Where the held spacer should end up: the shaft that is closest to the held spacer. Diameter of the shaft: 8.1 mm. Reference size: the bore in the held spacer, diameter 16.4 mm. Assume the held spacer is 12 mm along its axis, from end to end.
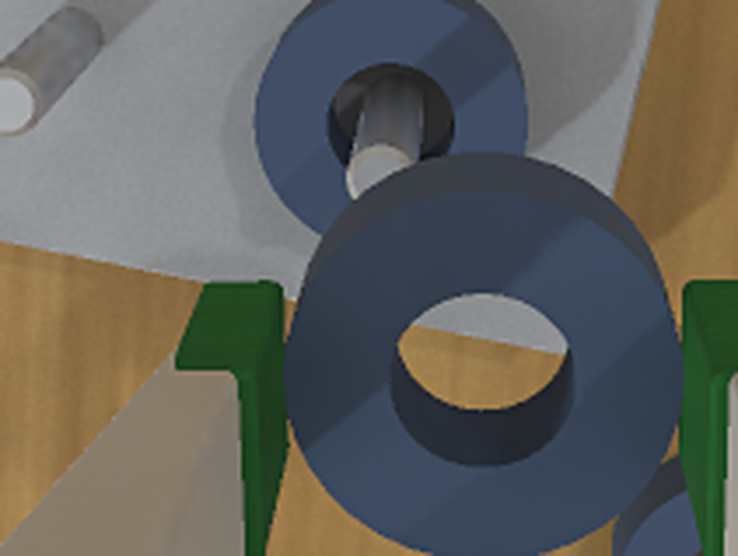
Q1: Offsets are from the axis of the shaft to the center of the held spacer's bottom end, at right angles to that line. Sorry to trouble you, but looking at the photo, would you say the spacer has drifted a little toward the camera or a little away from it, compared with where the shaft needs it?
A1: away

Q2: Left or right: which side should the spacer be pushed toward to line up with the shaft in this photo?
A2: left

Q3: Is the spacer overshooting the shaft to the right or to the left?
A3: right

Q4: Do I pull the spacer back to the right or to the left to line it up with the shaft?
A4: left
